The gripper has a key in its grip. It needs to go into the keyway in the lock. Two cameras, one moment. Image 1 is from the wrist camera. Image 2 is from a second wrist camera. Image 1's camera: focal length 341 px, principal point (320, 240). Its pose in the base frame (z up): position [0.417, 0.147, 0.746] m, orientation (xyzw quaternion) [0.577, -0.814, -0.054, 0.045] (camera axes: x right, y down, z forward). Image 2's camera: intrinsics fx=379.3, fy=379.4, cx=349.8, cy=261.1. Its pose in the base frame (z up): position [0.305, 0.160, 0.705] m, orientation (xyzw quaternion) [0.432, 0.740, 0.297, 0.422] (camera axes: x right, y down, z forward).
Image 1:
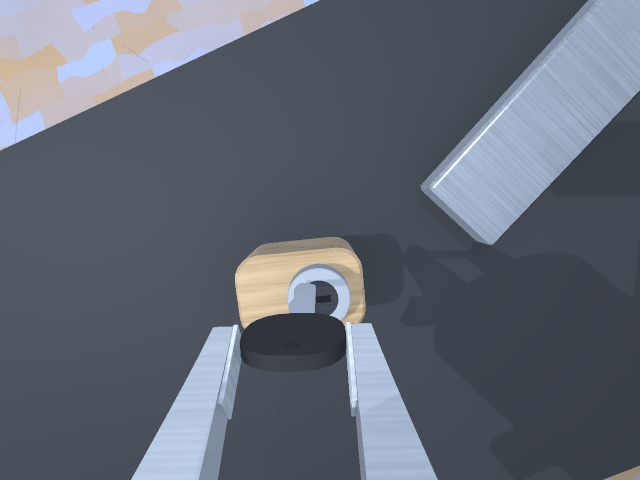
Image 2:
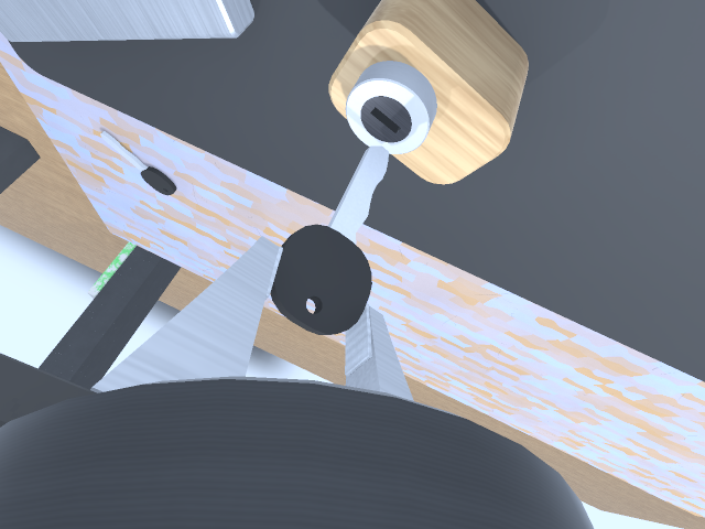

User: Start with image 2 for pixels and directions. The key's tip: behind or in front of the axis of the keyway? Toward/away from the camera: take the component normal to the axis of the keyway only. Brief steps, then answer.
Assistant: Image 2: tip at (383, 151), keyway at (385, 120)
Image 1: tip at (303, 286), keyway at (318, 299)
Let g be the gap along the axis, d the offset away from image 2's camera, and s the offset to the right in image 2
s ≈ 3.2 mm
In image 2 it looks 7.6 mm out along the axis: 0.66 g + 0.75 d - 0.02 s = 7.6
In image 1 it looks -4.9 mm out along the axis: 0.31 g - 0.9 d + 0.3 s = -4.9
Solving: g = 3.0 mm, d = 7.6 mm
=> Behind

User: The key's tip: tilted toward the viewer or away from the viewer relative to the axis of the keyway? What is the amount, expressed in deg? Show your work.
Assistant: If it were straight, the key would be seen about 45° from end-on
It's seen about 46° from end-on
Its back end leans 46 - 45 = 1° away from the viewer, so its tip points toward the viewer
=> 1 deg toward
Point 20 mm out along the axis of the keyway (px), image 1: (319, 319)
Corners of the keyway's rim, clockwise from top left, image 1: (306, 297), (330, 294), (331, 301), (307, 304)
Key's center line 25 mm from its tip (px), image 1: (299, 309)
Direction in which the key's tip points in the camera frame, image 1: [0.00, -0.14, 0.99]
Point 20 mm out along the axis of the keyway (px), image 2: (359, 171)
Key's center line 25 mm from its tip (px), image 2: (352, 216)
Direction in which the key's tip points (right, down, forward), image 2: [0.36, -0.81, 0.46]
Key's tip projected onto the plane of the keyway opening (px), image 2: (386, 144)
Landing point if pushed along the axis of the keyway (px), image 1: (304, 284)

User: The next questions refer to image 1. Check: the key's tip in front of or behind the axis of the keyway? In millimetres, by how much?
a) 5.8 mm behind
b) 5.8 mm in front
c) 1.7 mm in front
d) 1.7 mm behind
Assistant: b

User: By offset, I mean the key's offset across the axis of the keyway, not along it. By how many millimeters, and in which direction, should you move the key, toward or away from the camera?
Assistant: 5.8 mm away from the camera
